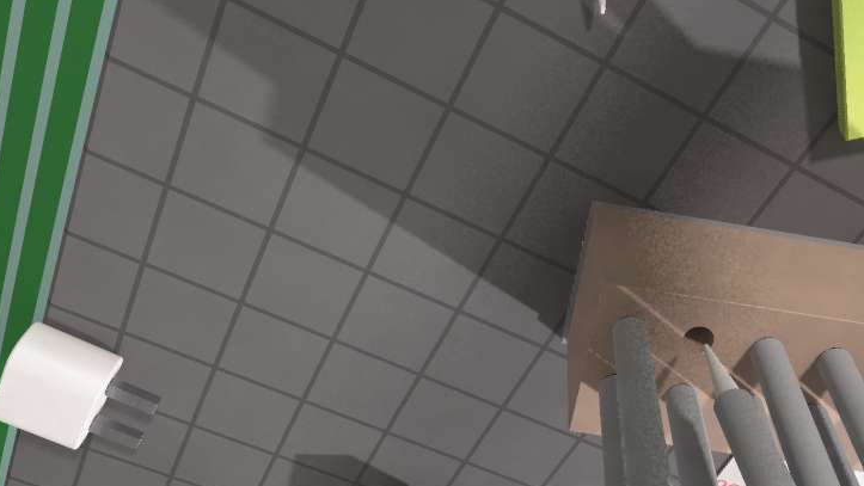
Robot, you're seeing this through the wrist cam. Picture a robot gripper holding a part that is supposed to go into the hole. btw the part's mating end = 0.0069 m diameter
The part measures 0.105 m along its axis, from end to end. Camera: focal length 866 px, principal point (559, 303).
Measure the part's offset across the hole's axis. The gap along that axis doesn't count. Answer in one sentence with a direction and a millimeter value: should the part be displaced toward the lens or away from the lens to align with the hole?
It should be displaced 4.1 mm away from the lens.

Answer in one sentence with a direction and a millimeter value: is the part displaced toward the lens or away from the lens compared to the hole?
It is displaced 4.1 mm toward the lens.

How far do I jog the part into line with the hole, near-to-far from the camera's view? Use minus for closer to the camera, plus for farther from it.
+4.1 mm

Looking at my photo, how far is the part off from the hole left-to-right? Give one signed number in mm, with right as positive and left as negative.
+1.5 mm

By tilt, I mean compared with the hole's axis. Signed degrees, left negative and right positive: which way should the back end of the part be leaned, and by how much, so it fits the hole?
-6°
